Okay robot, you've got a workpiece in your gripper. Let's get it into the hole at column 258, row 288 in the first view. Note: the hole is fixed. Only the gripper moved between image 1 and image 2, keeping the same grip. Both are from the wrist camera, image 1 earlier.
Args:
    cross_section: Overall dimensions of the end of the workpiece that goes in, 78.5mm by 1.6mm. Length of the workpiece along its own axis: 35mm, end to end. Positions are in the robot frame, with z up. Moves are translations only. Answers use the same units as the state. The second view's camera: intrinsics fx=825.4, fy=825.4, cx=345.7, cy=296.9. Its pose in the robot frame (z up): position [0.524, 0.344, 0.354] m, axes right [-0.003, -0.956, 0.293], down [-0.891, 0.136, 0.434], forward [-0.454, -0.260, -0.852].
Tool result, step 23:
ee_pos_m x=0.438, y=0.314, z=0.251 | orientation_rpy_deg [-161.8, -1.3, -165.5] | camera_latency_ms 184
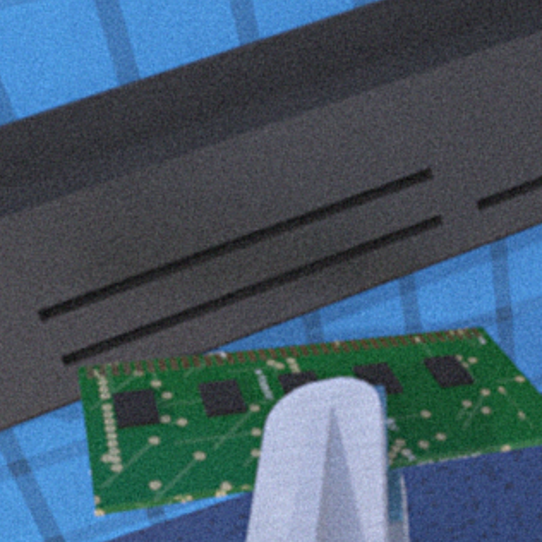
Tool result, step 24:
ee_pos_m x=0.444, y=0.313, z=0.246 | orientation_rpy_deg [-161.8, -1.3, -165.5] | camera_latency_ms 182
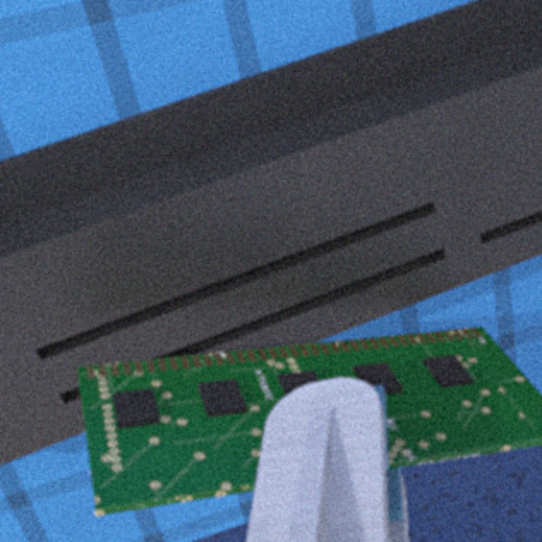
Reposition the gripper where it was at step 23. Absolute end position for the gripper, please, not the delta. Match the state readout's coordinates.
x=0.438, y=0.314, z=0.251
